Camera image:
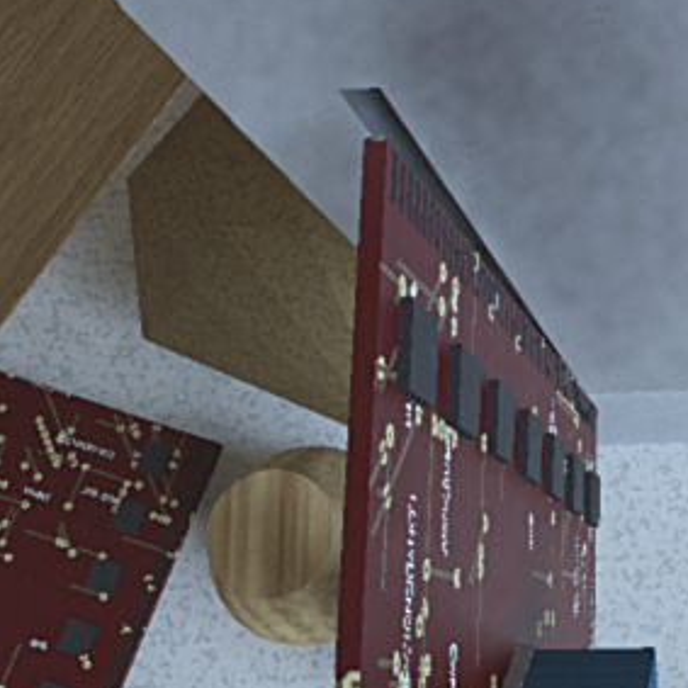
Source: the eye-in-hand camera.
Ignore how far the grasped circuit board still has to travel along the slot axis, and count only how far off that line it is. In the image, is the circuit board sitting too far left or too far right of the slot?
Right
